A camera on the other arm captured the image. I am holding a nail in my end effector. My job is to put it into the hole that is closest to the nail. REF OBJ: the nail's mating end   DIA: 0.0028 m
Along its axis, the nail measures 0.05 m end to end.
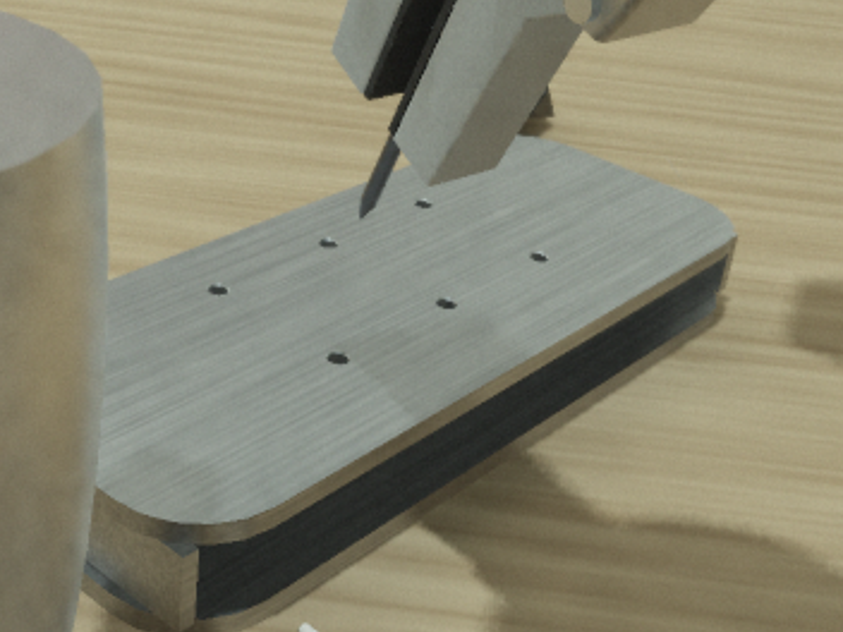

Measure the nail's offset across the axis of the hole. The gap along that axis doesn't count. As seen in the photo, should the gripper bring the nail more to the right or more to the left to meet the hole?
It should bring it more to the left.

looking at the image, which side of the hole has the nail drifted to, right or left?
right

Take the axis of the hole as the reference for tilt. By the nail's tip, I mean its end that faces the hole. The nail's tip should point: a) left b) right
b

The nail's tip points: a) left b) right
a

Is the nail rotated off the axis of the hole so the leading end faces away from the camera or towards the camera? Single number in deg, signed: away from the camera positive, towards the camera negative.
22
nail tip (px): (360, 218)
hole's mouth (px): (338, 357)
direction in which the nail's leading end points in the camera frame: [-0.27, 0.64, 0.72]
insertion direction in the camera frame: [-0.09, 0.90, 0.43]
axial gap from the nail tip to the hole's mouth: 26 mm
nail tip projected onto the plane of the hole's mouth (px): (344, 356)
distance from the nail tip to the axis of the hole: 1 mm
